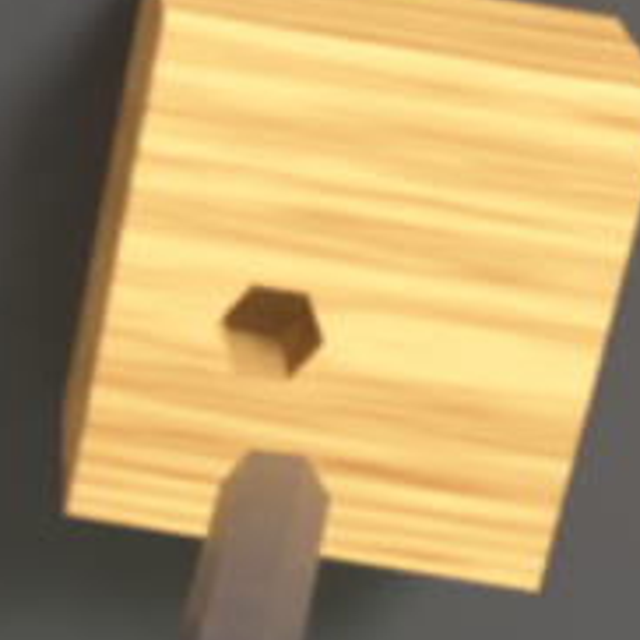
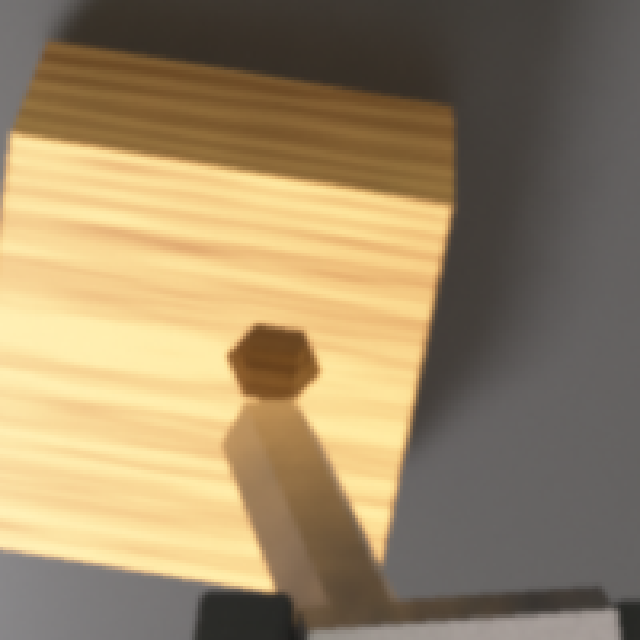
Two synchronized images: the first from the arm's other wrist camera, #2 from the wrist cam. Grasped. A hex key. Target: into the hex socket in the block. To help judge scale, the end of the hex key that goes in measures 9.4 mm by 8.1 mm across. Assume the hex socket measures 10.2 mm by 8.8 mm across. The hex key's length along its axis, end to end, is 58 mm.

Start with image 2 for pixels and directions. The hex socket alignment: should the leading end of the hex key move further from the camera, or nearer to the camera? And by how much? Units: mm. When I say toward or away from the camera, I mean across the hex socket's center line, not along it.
further, 5 mm

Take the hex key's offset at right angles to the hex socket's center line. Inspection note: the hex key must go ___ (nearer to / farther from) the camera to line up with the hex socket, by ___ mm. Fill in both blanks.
Farther from, 5 mm

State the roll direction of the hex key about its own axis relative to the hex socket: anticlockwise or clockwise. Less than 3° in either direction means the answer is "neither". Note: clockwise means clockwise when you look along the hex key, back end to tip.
anticlockwise

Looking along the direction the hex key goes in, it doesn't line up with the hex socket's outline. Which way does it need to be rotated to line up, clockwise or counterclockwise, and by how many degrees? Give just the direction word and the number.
clockwise 9

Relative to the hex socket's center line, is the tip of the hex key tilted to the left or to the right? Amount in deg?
left, 10°

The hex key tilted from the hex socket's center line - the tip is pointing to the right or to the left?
left

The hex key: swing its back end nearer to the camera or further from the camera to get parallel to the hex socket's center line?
further

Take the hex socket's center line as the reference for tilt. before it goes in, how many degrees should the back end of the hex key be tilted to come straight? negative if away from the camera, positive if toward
-12°

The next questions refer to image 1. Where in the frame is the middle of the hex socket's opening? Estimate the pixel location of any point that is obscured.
(270, 333)

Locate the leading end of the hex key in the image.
(275, 487)

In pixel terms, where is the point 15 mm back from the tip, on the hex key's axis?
(250, 594)

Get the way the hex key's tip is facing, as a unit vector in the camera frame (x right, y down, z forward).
[0.24, -0.53, 0.81]

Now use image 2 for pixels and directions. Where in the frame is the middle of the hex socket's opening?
(273, 363)

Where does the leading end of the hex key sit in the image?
(269, 439)

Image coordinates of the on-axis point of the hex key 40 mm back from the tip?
(338, 600)

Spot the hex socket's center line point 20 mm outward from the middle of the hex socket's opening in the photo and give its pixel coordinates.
(261, 460)

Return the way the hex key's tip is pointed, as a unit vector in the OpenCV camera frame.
[-0.14, -0.24, 0.96]

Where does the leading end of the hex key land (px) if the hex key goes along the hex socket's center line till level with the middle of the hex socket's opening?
(283, 324)

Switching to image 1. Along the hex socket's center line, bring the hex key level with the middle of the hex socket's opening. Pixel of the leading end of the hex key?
(256, 379)
